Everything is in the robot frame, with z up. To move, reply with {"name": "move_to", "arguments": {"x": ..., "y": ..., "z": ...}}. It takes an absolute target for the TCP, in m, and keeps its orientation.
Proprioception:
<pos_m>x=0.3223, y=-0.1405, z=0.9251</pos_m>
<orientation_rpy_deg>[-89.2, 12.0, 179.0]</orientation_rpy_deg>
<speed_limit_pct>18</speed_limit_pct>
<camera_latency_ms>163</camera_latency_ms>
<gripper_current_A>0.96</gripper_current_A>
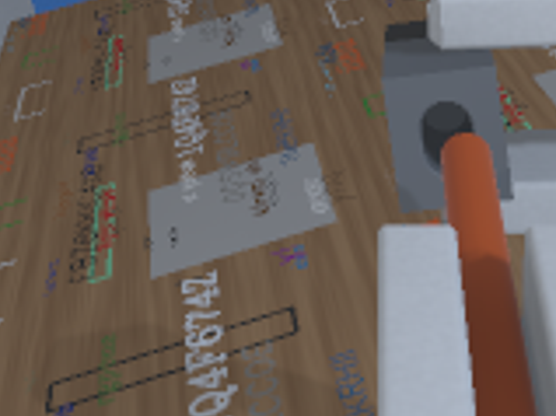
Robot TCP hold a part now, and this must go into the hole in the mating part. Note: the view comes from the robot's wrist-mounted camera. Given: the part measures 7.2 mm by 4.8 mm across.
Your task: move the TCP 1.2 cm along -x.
{"name": "move_to", "arguments": {"x": 0.3103, "y": -0.1405, "z": 0.9251}}
